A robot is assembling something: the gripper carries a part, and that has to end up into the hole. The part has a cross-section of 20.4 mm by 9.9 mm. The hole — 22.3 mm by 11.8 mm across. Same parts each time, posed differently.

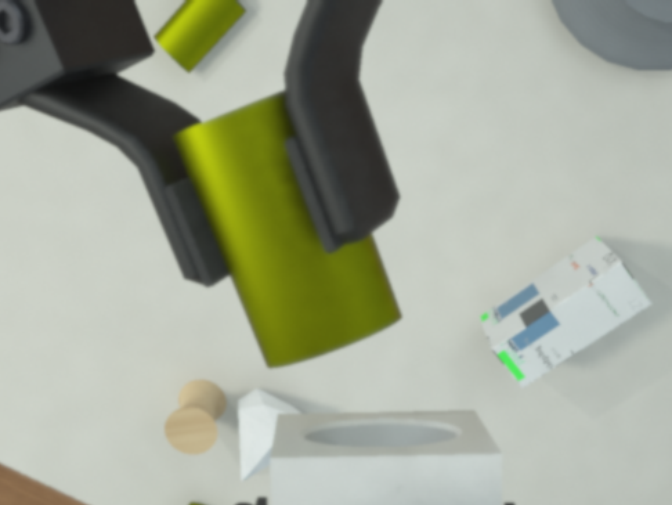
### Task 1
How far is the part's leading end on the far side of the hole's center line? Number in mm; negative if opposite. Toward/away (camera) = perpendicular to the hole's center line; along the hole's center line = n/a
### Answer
-1.8
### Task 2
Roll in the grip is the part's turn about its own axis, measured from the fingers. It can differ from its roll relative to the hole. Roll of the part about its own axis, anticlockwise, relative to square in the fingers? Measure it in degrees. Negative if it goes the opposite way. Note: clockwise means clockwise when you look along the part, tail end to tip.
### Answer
31
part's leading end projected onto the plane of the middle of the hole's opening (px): (336, 436)

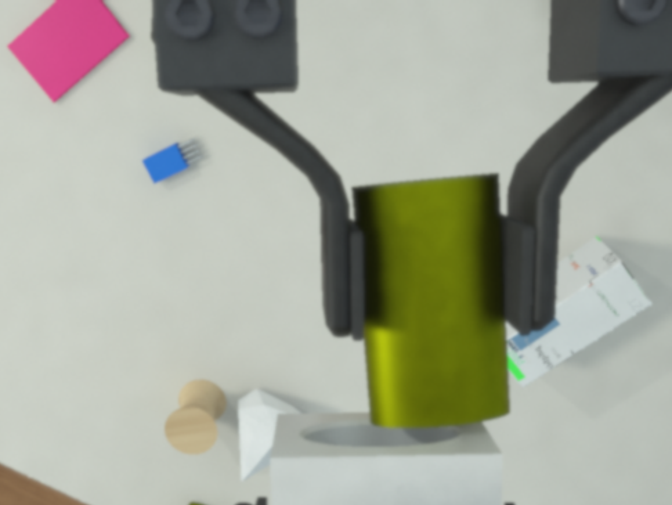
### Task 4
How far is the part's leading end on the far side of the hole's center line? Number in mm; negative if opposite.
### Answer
1.7
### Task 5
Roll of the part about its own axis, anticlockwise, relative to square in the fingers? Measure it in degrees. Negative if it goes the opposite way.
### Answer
0
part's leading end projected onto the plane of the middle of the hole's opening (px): (439, 429)

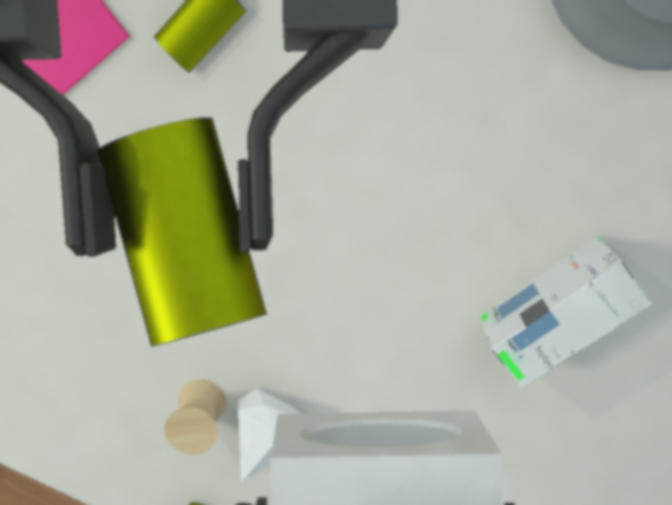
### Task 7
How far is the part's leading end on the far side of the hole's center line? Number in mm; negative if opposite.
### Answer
21.0
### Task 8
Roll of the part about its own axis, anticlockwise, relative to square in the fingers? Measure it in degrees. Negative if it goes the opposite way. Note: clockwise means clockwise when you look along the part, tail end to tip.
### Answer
-1
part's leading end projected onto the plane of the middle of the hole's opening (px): (212, 398)

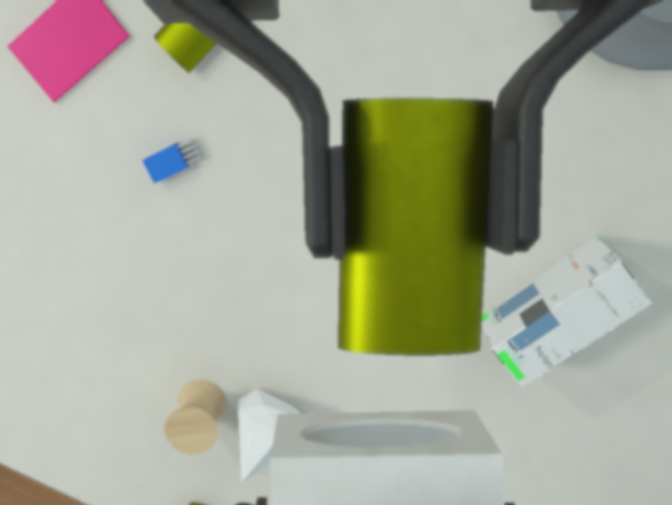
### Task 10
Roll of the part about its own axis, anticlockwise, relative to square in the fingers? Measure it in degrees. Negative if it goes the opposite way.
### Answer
0
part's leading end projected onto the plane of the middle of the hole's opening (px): (409, 431)

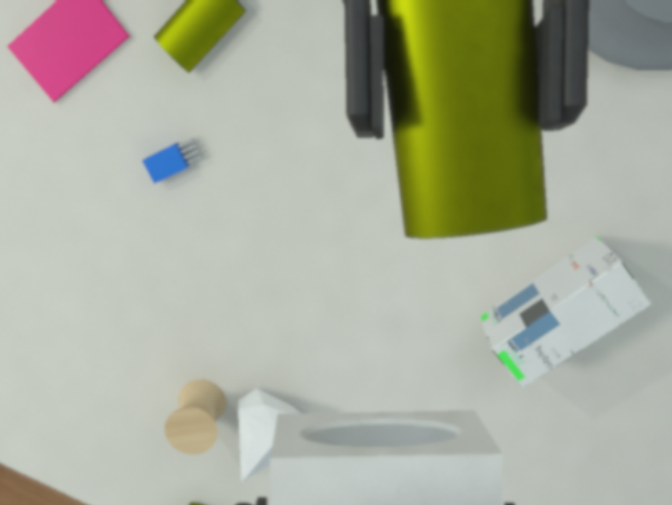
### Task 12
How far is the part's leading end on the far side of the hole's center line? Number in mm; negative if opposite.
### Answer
7.4
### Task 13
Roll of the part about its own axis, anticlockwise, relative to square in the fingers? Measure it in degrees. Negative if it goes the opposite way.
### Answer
-3
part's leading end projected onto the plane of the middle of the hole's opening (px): (472, 418)

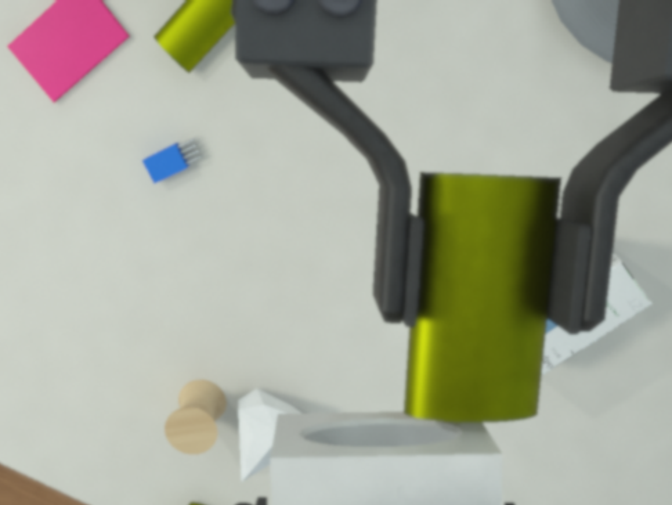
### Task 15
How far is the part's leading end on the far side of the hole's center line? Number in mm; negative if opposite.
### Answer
2.9
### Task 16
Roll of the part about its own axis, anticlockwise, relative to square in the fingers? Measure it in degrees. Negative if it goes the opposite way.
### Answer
12
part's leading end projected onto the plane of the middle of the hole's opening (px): (470, 427)

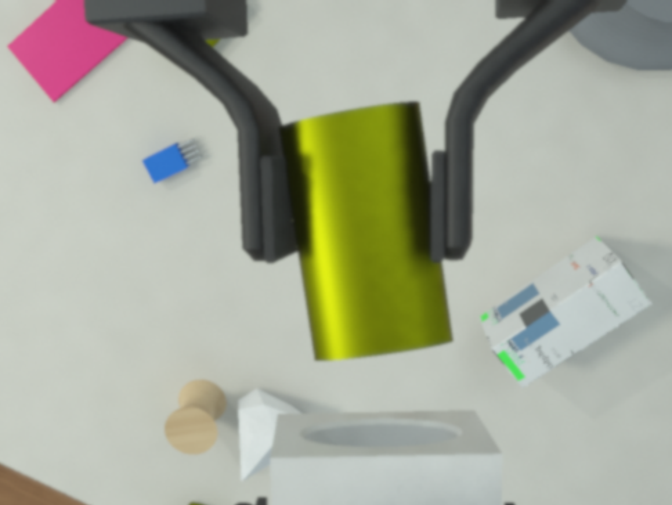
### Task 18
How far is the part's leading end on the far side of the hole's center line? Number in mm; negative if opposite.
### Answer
2.6
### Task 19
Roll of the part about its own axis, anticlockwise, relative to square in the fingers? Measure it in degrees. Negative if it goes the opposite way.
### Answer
6
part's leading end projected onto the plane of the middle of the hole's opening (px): (383, 426)
